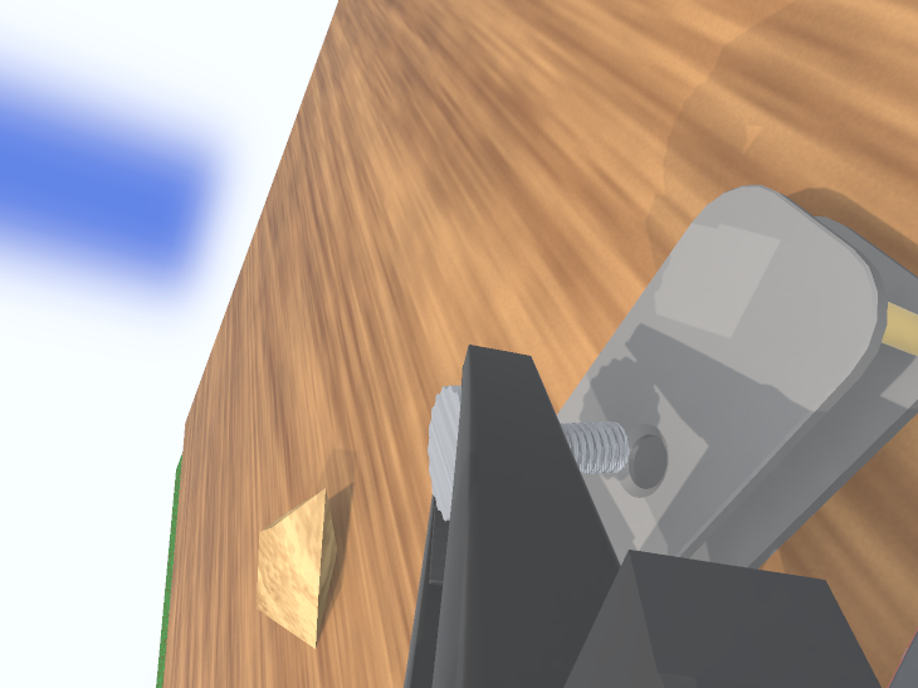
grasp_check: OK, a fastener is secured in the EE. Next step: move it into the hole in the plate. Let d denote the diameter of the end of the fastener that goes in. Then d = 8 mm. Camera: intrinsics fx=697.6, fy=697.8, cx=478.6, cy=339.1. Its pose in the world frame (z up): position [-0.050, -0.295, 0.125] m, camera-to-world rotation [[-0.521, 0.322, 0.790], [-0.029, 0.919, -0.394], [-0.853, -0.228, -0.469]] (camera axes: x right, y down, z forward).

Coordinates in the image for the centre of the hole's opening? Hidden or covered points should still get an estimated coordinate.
(641, 460)
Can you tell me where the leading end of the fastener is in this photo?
(616, 446)
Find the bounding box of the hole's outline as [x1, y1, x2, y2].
[622, 433, 661, 487]
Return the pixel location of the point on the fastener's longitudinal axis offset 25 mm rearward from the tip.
(463, 452)
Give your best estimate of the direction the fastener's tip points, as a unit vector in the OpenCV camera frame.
[0.94, 0.02, 0.35]
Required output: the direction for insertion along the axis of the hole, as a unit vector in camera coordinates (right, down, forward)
[0.85, 0.23, 0.47]
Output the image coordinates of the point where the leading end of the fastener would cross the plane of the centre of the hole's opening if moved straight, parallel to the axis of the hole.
(643, 452)
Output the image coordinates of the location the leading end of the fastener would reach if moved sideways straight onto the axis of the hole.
(613, 454)
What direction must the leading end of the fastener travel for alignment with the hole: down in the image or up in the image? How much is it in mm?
down, 1.3 mm
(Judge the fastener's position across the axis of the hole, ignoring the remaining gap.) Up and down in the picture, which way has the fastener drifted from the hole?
Up
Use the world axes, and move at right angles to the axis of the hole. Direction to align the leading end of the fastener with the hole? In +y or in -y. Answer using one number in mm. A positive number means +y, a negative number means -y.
1.1
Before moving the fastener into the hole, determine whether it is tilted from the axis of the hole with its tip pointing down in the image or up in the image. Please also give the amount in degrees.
up, 12 deg
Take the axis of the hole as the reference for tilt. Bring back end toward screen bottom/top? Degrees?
Toward screen top, 12°
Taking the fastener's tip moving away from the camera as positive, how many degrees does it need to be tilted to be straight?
8°
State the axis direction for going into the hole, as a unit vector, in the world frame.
[0.00, 0.00, -1.00]
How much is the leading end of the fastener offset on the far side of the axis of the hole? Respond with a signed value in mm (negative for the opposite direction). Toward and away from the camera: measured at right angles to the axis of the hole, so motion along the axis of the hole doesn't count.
-0.2
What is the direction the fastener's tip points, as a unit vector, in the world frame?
[-0.20, -0.15, -0.97]
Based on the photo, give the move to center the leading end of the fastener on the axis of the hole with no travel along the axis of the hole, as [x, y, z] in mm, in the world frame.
[0.6, 1.1, 0.0]
